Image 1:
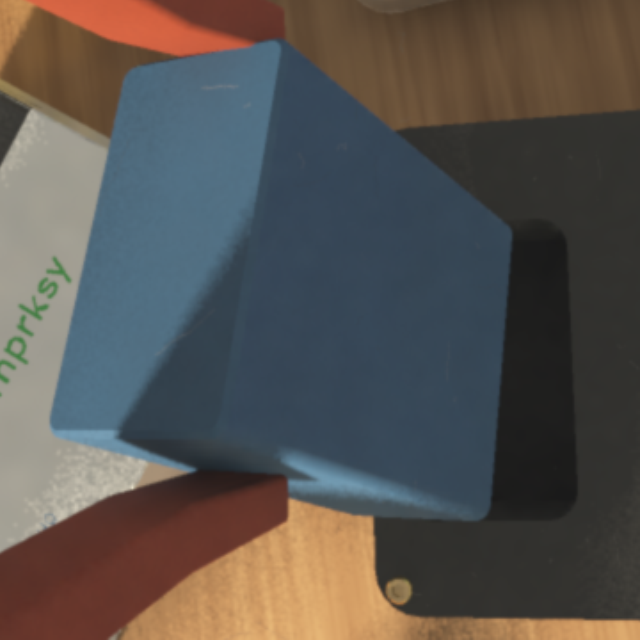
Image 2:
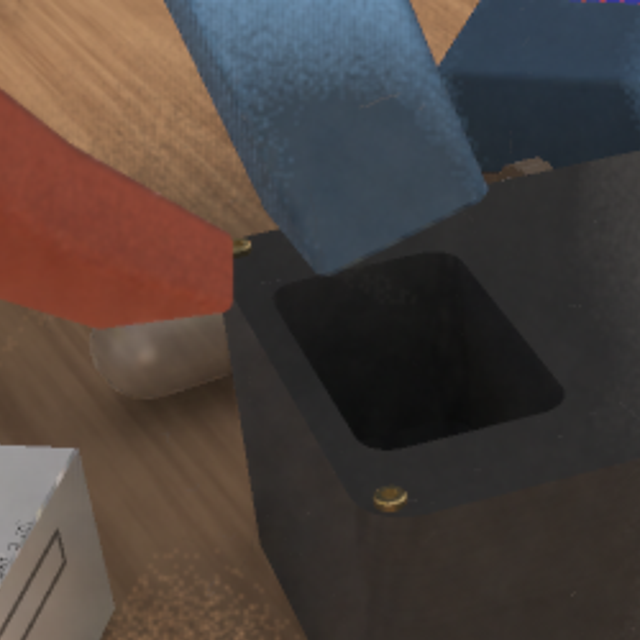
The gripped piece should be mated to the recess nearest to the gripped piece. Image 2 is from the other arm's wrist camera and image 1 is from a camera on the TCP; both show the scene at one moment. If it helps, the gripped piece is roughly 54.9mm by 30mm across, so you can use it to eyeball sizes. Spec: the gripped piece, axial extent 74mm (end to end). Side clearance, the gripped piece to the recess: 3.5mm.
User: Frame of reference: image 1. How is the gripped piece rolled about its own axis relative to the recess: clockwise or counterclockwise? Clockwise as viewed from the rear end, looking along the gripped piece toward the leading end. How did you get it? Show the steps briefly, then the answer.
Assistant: Across its leading end, its midline runs from [415, 513] to [444, 234]
Matched to the recess, that would run from [421, 514] to [439, 234]
So it's rolled about 2° clockwise
So: Clockwise

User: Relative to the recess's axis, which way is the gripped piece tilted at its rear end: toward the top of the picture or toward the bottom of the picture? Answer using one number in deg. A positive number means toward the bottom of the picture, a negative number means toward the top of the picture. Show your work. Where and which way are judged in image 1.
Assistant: Leading end at [430, 367]
50 mm back along its center line: [272, 285]
If it were straight, that would be at [350, 366]
The difference has a component of 82.6 px toward the top of the picture
At about 6.85 px/mm, that's 82.6 / 6.85 = 12.1 mm
Its rear end leans asin(12.1 / 50) = 14° that way, so its leading end points toward the bottom of the picture
So: -14

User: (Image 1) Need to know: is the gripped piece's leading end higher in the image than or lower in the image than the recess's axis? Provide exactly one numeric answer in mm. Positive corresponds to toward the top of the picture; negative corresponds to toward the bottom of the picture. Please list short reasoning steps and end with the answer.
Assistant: Leading end at [430, 367], recess at [483, 368]
Gap along the axis ≈ 27.6 mm
Pushed straight in, it lands at [461, 368]
Its miss has a component of 0.7 px toward the top of the picture
Scale that way ≈ 4.82 px/mm
Offset = 0.7 / 4.82 = 0.1 mm
So: 0.1

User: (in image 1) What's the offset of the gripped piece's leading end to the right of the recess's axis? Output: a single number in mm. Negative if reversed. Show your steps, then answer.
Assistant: Leading end at [430, 367], recess at [483, 368]
Gap along the axis ≈ 27.6 mm
Pushed straight in, it lands at [461, 368]
Its miss has a component of 22.9 px left
Scale that way ≈ 4.69 px/mm
Offset = 22.9 / 4.69 = 4.9 mm
So: -4.9
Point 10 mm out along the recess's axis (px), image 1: [474, 368]
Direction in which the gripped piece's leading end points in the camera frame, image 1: [0.46, 0.35, 0.81]
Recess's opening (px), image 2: [412, 343]
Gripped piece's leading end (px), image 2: [371, 204]
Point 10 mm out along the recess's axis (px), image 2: [407, 293]
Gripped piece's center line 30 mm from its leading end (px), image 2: [294, 33]
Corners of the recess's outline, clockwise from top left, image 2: [263, 288], [450, 246], [576, 404], [367, 457]
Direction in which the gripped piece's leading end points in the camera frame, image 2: [0.37, 0.78, 0.49]
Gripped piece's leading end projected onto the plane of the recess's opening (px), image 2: [385, 348]

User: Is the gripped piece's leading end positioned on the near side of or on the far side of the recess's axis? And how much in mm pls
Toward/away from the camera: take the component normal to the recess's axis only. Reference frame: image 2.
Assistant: Near side, 1.1 mm

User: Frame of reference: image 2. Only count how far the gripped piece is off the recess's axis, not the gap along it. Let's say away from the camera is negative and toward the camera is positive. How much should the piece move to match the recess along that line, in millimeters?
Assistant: -1.1 mm

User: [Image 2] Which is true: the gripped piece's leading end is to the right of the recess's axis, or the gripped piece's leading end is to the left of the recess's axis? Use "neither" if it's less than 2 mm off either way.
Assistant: Left

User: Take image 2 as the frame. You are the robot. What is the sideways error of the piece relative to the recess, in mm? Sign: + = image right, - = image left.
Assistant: -4.8 mm
